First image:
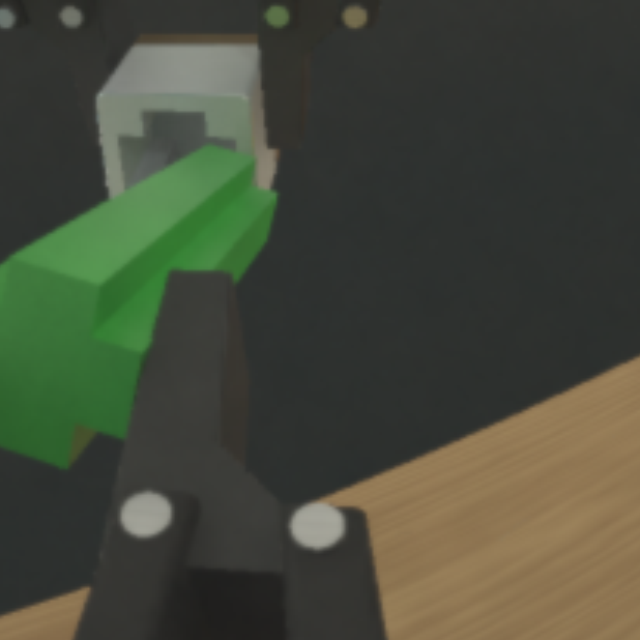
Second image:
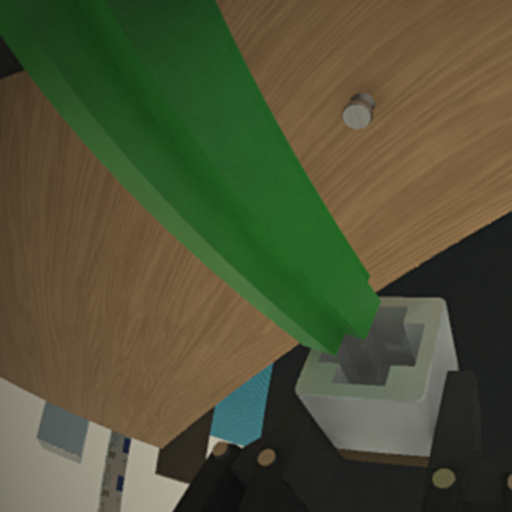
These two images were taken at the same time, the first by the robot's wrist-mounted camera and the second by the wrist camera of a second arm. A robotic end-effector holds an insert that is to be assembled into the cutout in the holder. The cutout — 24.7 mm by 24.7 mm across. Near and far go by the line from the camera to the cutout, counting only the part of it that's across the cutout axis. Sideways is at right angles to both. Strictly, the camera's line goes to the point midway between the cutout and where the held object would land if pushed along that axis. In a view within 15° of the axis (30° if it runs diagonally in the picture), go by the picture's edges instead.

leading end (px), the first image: (220, 202)
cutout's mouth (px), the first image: (178, 165)
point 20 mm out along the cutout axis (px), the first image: (155, 217)
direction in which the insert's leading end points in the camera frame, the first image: [0.02, -0.12, 0.99]
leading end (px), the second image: (336, 309)
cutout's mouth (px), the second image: (371, 342)
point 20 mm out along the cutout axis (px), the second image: (347, 278)
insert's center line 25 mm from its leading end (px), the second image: (287, 256)
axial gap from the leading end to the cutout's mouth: 5.7 mm
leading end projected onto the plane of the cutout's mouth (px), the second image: (342, 326)
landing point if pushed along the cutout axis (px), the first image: (225, 188)
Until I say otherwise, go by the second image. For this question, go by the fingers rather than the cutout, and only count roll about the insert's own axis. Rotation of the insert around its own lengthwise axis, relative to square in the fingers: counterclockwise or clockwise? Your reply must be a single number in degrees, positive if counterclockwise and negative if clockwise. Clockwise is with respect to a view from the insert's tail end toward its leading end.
-14
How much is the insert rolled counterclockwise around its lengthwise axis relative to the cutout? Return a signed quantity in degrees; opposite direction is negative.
-14
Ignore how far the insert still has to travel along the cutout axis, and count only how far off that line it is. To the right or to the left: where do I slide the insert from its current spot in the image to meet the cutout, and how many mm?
To the right, 5.0 mm
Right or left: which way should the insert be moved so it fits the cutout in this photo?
right
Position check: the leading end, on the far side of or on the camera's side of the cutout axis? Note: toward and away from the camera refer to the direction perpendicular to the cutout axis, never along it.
far side
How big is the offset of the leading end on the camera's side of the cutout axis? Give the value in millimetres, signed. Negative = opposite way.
-9.5
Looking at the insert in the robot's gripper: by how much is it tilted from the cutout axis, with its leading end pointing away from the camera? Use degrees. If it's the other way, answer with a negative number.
18
